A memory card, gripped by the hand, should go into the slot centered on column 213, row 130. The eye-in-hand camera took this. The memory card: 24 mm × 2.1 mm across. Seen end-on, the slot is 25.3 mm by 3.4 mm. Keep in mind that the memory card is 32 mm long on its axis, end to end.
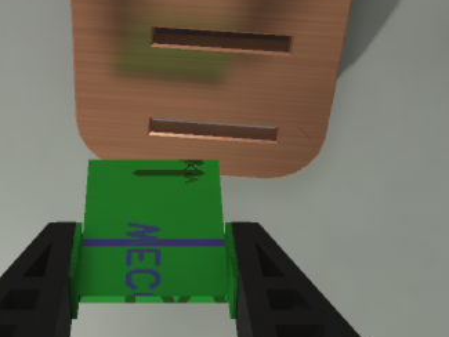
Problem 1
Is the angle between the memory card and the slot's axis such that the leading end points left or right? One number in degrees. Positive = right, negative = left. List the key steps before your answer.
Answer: Leading end at x=153, y=163
30 mm back along its center line: x=153, y=289
If it were straight, that would be at x=137, y=274
The difference has a component of 17.5 px right
At about 6.23 px/mm, that's 17.5 / 6.23 = 2.8 mm
Its tail end leans asin(2.8 / 30) = 5° that way, so its leading end points left
So: -5
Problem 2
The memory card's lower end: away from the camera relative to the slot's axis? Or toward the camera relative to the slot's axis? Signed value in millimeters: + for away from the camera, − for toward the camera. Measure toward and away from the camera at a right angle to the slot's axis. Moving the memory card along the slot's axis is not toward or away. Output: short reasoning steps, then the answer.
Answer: Leading end at x=153, y=163, slot at x=213, y=130
Gap along the axis ≈ 15.2 mm
Pushed straight in, it lands at x=160, y=118
Its miss has a component of 7.3 px toward the camera
Scale that way ≈ 4.22 px/mm
Offset = 7.3 / 4.22 = 1.7 mm
So: -1.7
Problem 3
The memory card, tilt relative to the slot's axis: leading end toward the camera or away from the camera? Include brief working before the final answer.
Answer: If it were straight, the memory card would be seen about 37° from end-on
It's seen about 43° from end-on
Its tail end leans 43 - 37 = 6° away from the camera, so its leading end points toward the camera
So: toward
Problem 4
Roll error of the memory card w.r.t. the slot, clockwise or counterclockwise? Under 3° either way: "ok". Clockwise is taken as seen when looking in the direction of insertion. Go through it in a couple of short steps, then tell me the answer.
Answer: Across its leading end, its midline runs from x=88, y=163 to x=218, y=163
Matched to the slot, that would run from x=88, y=162 to x=218, y=164
So it's rolled about 1° counterclockwise
So: ok
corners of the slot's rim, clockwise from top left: x=151, y=119, x=278, y=128, x=276, y=142, x=150, y=133
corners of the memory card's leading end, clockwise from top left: x=88, y=159, x=218, y=159, x=217, y=167, x=89, y=167
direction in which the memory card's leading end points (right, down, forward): [0.00, -0.75, 0.66]
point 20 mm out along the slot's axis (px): x=210, y=192
